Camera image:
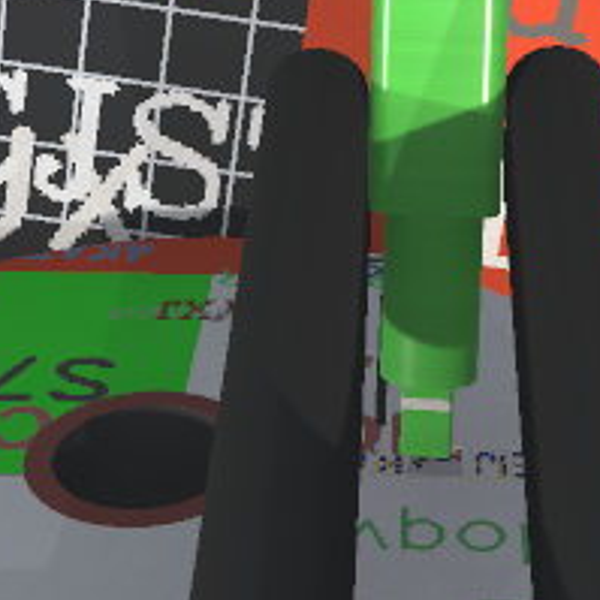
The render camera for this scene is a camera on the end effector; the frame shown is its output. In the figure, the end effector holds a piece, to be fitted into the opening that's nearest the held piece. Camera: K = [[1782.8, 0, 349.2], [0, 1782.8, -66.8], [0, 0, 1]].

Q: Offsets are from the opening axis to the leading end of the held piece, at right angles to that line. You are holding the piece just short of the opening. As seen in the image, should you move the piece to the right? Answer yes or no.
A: Yes
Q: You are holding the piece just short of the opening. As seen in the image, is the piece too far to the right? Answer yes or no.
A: No
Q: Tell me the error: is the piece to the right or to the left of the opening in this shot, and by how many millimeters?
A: To the left, 1 millimeter
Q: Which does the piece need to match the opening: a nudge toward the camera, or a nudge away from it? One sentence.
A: It needs a nudge away from the camera.
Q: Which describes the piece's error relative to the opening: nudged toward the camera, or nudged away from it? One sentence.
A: It's nudged toward the camera.
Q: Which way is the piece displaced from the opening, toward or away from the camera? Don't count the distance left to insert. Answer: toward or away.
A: toward
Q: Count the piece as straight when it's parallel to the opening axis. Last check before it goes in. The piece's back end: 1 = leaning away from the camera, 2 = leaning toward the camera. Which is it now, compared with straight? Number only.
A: 1
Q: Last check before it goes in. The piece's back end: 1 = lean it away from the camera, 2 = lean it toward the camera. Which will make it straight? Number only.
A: 2
